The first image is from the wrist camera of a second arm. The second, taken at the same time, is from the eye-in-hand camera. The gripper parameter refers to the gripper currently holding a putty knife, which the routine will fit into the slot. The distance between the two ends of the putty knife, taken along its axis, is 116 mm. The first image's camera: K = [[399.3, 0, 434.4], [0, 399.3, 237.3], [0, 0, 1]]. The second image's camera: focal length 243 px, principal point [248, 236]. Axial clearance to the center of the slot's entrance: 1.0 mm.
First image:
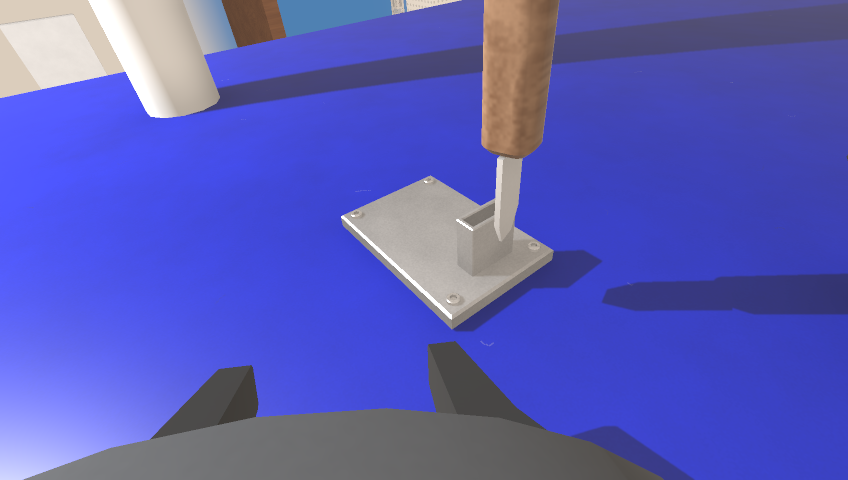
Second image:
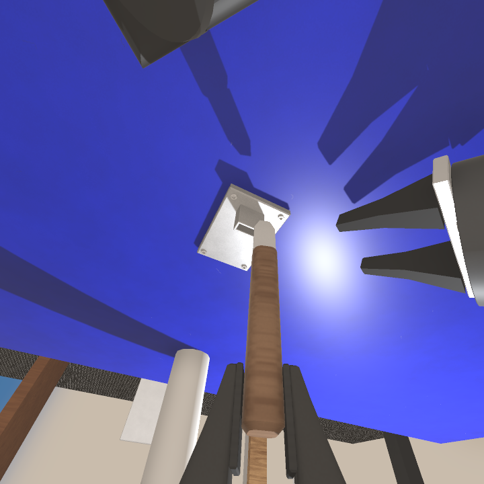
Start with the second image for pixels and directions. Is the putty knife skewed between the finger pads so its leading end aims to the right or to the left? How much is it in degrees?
1 degree right
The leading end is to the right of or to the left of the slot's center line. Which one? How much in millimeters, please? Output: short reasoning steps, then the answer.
Leading end at [264, 221], slot at [248, 231]
Gap along the axis ≈ 1.0 mm
Pushed straight in, it lands at [264, 220]
Its miss has a component of 15.3 px to the right
Scale that way ≈ 1.41 px/mm
Offset = 15.3 / 1.41 = 10.9 mm
=> 10.9 mm right
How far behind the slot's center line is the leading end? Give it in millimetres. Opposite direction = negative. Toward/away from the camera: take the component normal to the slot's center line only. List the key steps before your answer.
The second image: leading end at [264, 221], slot at [248, 231]
The first image: leading end at [505, 235], slot at [486, 212]
Let g be the gap along the axis, d the offset away from the second image's camera, and s the offset to the right in the second image
s ≈ 10.8 mm
In the second image it looks -7.7 mm out along the axis: 0.64 g + 0.76 d - 0.04 s = -7.7
In the first image it looks 6.1 mm across the axis (right is positive): -0.94 d - 0.33 s = 6.1
Solving: g = 0.9 mm, d = -10.3 mm
=> -10.3
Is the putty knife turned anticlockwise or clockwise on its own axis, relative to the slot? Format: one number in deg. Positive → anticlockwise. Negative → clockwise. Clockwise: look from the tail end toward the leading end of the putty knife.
19
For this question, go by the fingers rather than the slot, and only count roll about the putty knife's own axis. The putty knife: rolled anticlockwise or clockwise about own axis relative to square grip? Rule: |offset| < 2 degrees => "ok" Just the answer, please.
clockwise
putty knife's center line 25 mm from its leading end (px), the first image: [509, 165]
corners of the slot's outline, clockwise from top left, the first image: [462, 218], [498, 199], [509, 205], [473, 225]
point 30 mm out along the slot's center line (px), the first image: [488, 131]
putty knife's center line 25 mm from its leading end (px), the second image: [264, 246]
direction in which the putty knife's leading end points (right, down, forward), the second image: [0.06, -0.66, 0.75]
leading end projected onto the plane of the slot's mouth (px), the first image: [505, 237]
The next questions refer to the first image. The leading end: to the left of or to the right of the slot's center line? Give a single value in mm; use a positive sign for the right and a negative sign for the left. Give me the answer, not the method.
6.5
